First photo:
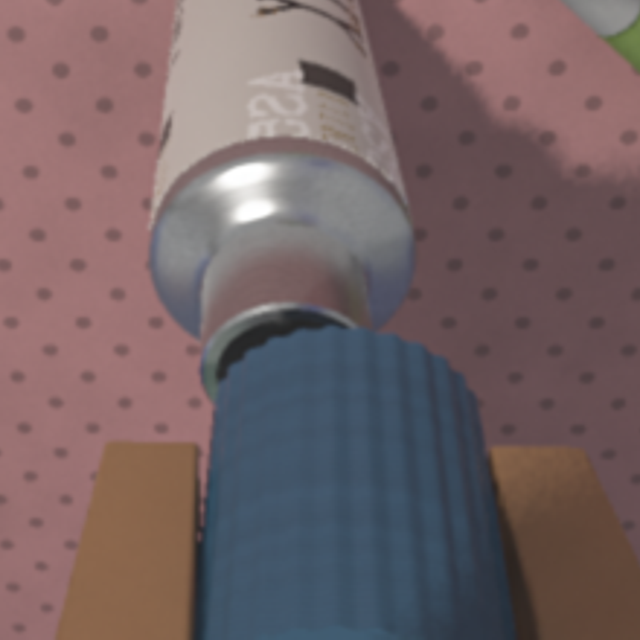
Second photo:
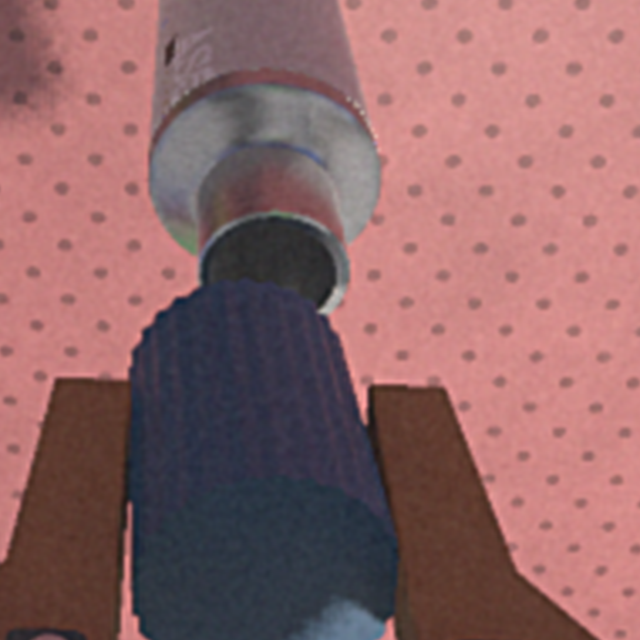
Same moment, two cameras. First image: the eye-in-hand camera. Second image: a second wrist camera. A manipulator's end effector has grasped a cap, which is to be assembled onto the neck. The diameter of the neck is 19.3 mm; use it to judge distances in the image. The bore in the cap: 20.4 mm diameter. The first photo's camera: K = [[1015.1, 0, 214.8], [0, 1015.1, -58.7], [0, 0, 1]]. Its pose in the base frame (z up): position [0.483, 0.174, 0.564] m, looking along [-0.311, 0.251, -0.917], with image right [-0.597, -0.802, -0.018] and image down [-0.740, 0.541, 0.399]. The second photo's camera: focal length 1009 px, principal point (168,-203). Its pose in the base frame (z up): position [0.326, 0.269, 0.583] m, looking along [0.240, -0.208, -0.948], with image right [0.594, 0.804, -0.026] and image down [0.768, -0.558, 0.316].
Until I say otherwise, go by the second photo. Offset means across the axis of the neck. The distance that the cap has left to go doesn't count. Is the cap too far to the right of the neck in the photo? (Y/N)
N
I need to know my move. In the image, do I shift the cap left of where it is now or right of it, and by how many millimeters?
Right of it, 5 mm
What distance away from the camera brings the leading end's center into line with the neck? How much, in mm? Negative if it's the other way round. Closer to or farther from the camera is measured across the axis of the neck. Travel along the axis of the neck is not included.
-4
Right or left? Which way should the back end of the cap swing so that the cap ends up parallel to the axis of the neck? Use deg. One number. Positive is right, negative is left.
-4
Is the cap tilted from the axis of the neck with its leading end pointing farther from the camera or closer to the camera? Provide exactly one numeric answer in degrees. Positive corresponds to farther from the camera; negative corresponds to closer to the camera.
+5
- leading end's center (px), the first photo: (345,418)
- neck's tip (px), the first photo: (289,374)
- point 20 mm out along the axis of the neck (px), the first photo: (300,551)
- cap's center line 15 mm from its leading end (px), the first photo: (349,577)
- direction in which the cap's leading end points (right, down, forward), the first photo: [0.09, -0.48, 0.87]
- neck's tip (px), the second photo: (273,276)
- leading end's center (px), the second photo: (237,372)
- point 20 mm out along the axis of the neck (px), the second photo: (287,421)
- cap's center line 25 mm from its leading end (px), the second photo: (266,583)
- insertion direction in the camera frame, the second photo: [0.03, -0.32, 0.95]
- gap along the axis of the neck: 10 mm
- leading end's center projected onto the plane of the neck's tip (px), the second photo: (234,306)
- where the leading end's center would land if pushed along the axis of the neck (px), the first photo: (336,341)
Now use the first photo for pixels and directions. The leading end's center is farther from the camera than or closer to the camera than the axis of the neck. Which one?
closer
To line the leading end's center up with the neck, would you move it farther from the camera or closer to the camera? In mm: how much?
farther, 4 mm
